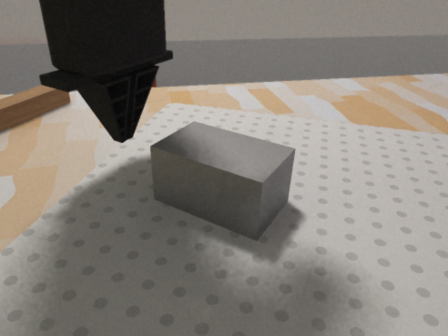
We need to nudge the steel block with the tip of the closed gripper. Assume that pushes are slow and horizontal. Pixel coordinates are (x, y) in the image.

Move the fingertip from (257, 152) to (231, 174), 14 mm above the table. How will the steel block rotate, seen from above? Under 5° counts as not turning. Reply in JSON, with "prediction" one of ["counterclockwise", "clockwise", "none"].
{"prediction": "none"}
